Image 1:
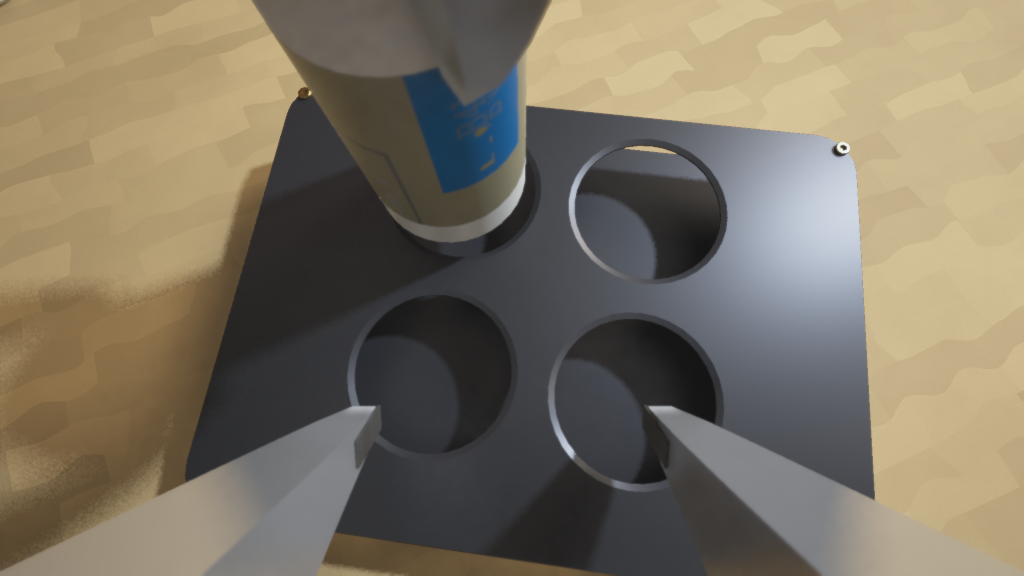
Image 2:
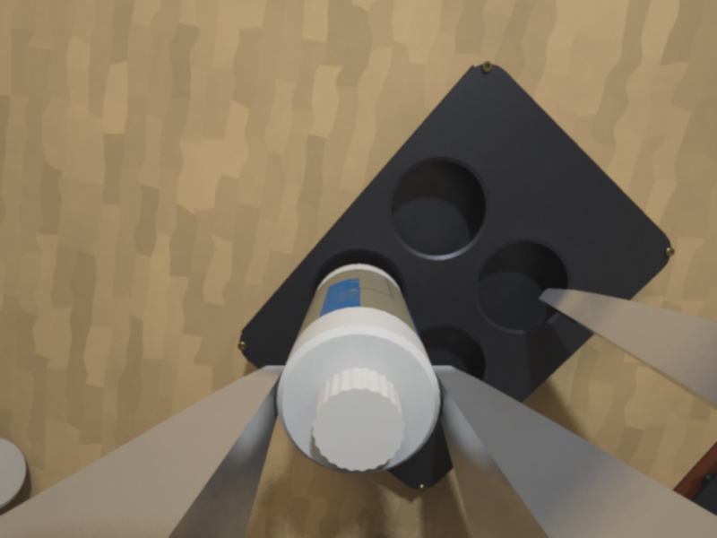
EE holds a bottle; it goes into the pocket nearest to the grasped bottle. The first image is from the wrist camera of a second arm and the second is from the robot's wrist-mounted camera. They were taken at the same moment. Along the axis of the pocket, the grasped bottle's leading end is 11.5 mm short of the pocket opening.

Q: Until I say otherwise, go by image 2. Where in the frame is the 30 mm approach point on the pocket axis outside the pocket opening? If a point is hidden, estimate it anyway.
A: (358, 313)

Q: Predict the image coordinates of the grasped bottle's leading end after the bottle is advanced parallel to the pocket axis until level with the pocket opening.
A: (358, 302)

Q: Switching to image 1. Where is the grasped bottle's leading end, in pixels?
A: (452, 176)

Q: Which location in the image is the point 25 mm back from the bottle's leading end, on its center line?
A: (440, 134)

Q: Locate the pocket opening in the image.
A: (464, 187)

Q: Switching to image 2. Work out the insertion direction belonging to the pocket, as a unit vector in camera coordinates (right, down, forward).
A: [0.00, -0.20, 0.98]

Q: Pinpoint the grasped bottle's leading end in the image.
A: (358, 307)

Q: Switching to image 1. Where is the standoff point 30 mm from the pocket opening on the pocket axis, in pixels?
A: (452, 142)

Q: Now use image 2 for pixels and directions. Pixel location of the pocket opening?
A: (358, 297)

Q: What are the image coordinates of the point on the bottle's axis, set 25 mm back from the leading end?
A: (358, 322)

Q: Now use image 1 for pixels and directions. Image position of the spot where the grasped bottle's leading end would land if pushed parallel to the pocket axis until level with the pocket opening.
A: (457, 191)

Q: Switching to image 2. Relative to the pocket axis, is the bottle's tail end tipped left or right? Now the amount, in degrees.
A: 0°
